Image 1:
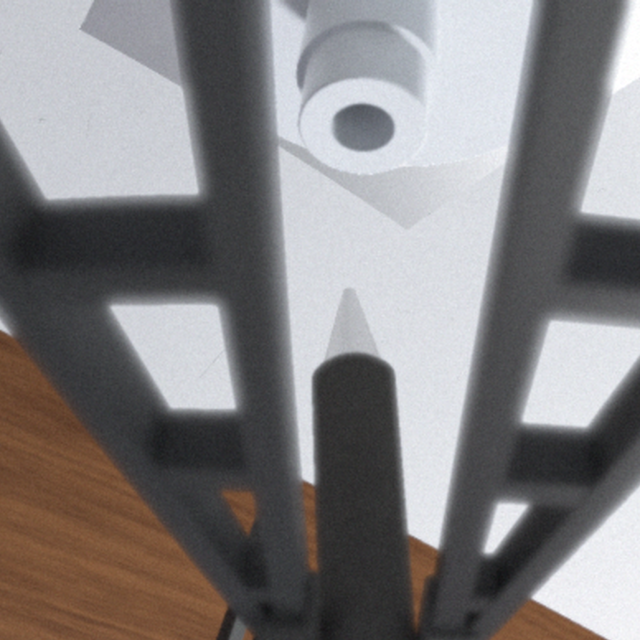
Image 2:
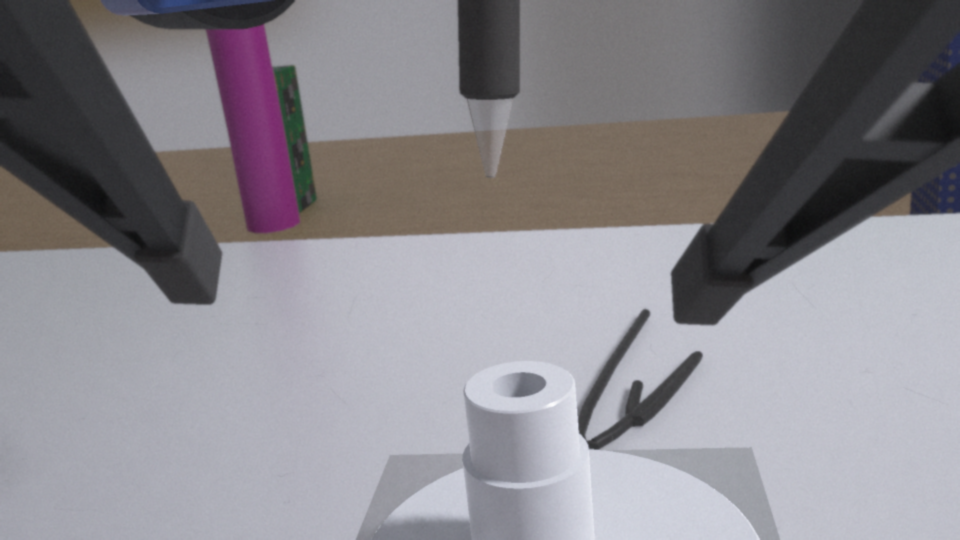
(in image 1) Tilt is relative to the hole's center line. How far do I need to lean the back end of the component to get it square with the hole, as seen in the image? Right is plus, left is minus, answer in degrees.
-6°

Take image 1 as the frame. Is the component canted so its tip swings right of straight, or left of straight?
Left

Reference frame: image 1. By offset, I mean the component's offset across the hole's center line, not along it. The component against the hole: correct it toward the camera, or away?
away
